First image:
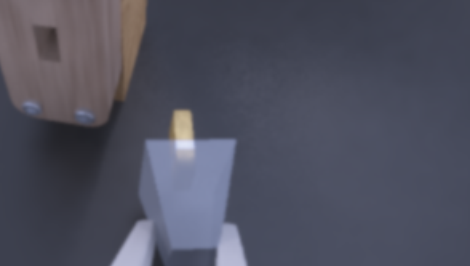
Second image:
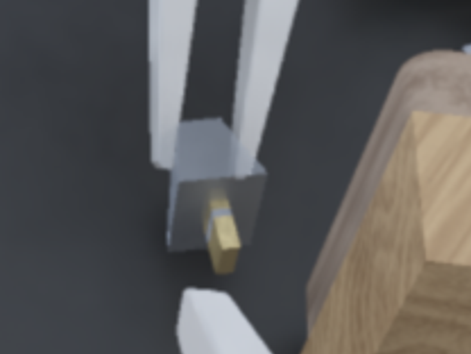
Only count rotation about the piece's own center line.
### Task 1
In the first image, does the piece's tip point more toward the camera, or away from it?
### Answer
Away

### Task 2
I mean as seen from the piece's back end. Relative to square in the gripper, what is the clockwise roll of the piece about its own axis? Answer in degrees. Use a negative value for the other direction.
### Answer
10

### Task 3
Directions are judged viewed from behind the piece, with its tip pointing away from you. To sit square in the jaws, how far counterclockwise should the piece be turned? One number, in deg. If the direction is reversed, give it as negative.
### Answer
10
